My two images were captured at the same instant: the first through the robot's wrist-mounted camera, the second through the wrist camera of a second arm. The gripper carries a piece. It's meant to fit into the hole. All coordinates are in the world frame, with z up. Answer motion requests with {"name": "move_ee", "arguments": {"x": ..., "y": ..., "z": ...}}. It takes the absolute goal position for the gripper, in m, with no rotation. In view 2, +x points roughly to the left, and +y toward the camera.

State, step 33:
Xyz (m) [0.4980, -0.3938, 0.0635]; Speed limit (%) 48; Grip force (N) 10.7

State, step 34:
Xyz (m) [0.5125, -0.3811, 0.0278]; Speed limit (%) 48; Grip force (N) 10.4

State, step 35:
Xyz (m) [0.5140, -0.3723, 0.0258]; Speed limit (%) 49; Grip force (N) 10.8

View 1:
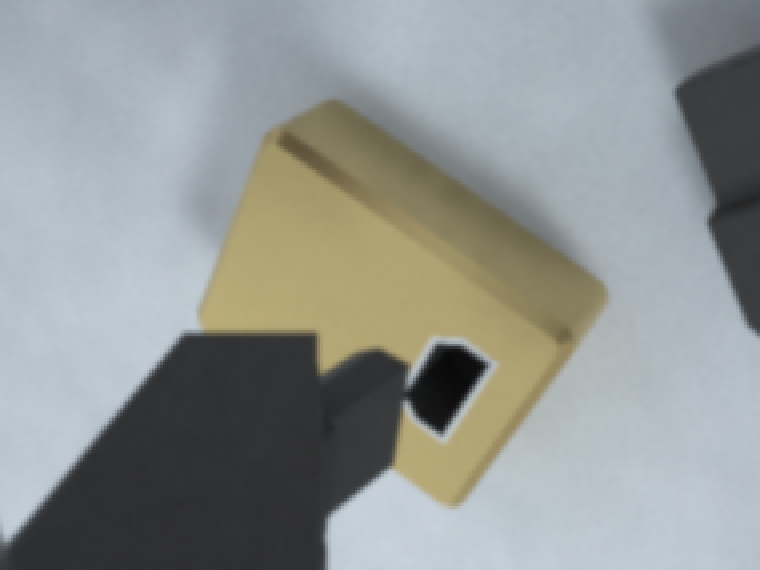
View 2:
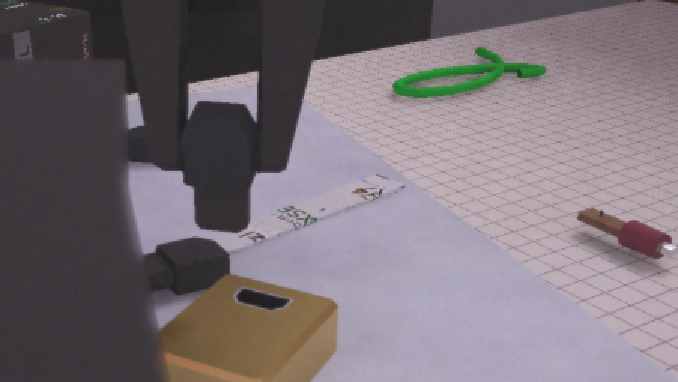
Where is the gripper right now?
[0.5140, -0.3723, 0.0258]
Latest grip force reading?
10.8 N
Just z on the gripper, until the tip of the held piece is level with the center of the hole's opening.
{"name": "move_ee", "arguments": {"x": 0.5140, "y": -0.3723, "z": 0.0030}}
